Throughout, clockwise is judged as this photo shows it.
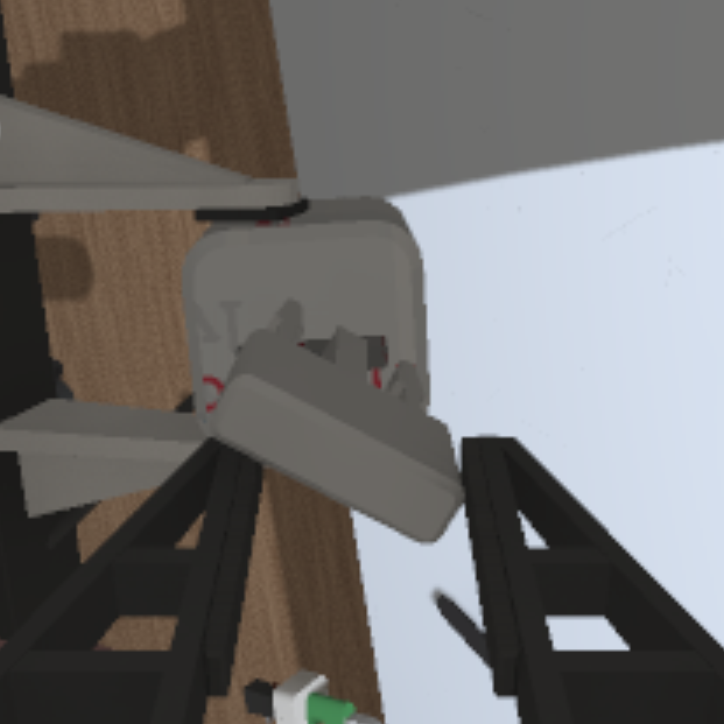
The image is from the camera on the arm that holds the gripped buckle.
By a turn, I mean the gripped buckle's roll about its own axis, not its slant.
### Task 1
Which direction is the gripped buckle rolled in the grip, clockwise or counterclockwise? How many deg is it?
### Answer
29° clockwise
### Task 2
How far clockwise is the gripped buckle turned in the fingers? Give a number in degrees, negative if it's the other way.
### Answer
29
